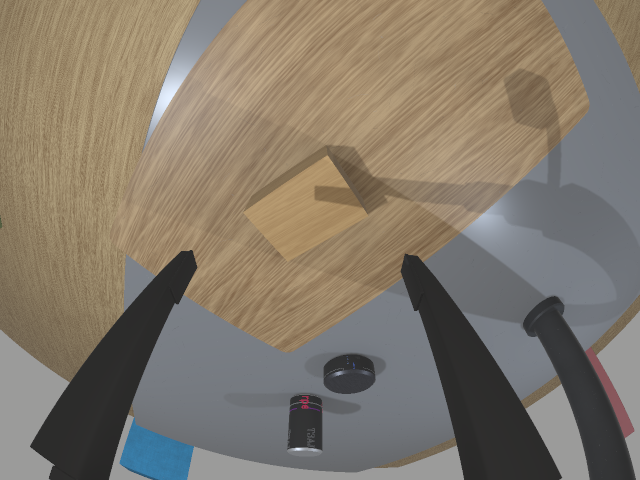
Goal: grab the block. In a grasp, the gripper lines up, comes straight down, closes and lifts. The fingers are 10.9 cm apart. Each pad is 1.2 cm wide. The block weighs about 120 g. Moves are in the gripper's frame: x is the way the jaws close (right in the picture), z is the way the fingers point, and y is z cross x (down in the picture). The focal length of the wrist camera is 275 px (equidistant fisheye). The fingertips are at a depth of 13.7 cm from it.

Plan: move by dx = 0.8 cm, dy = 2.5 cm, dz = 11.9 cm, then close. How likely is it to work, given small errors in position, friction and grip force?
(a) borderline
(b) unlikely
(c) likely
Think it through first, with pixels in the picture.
Open fingertips: (256, 204) and (373, 206)
Their height above the table: 1.6 cm
Way in: a finger hits the block at (251, 219).
Answer: b

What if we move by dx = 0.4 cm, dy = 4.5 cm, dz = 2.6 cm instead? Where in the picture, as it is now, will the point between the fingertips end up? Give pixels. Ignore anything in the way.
(306, 291)
